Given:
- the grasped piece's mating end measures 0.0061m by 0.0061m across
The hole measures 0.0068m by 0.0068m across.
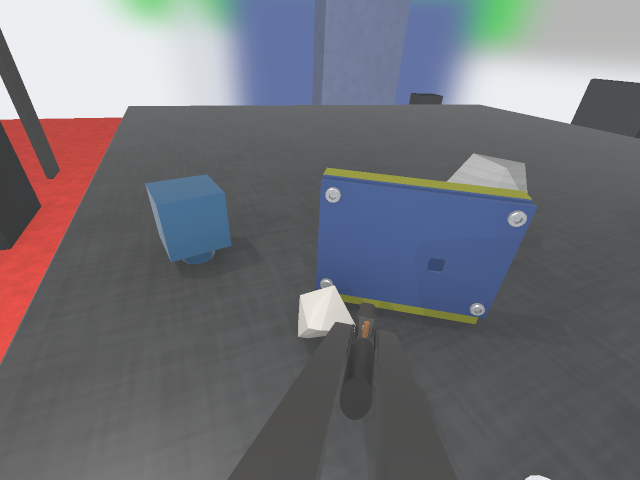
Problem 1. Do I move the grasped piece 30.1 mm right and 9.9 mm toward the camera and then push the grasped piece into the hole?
Not yet. Swing the grasped piece's back end 13° away from the camera, pivoting on its tip. Then make that move, and push it straight in.
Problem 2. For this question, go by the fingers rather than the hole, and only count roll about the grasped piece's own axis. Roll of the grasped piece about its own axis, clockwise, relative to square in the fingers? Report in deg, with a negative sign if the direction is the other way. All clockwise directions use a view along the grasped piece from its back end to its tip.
1
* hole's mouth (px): (436, 265)
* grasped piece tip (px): (367, 308)
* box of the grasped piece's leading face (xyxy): [359, 301, 375, 316]
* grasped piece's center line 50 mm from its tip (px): (356, 397)
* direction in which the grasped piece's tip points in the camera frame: [0.18, -0.31, 0.93]
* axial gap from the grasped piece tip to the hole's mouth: 18.1 mm
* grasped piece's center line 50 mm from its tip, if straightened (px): (354, 424)
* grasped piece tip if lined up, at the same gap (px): (441, 291)
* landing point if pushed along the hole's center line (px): (369, 283)
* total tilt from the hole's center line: 14°
